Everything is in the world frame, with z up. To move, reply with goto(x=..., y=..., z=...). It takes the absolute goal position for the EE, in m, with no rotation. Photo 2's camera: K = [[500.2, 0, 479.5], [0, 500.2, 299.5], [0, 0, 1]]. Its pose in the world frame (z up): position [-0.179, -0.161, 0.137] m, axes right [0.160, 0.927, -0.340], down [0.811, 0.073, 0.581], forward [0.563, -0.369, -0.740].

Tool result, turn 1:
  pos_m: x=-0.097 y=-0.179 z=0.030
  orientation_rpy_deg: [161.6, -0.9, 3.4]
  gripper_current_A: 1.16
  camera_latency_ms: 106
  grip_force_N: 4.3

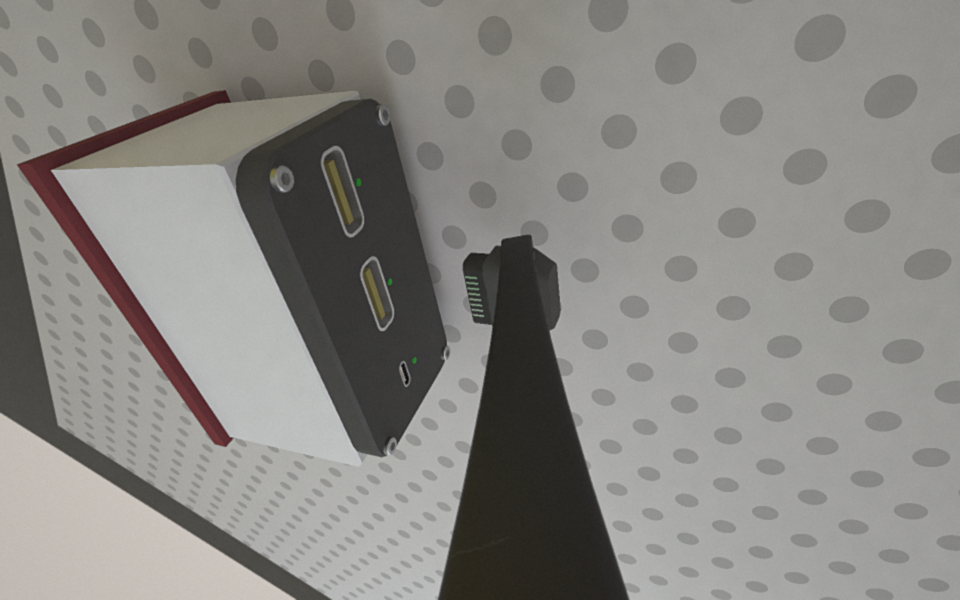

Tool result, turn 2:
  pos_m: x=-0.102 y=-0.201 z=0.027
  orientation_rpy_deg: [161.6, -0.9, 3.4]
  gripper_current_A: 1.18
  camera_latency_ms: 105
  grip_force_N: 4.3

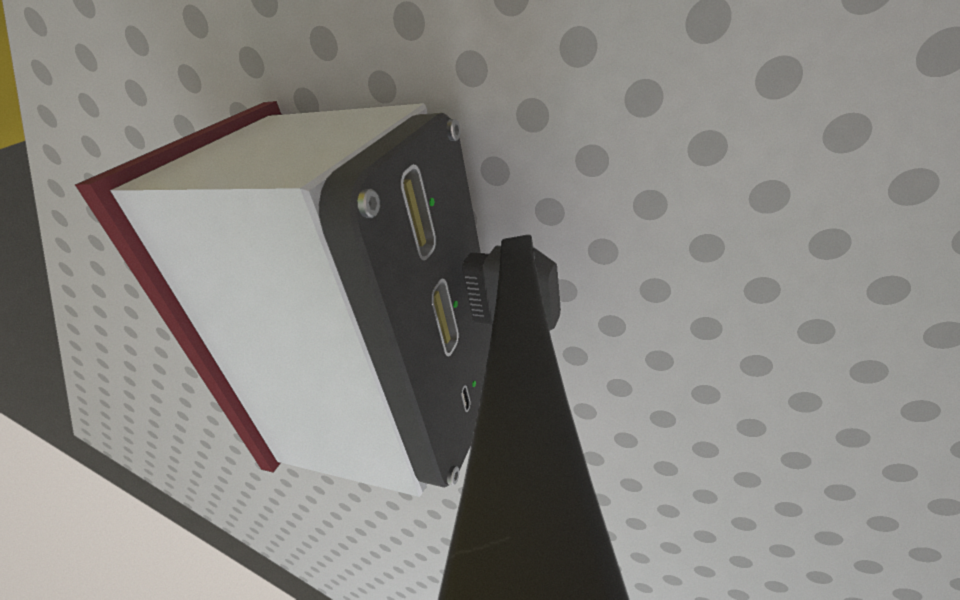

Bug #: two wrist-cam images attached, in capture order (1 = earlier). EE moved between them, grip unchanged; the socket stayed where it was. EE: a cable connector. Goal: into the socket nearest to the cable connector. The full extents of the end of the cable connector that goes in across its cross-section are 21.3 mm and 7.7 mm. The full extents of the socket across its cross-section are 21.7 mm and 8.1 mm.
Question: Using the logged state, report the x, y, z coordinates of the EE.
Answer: x=-0.102 y=-0.201 z=0.027
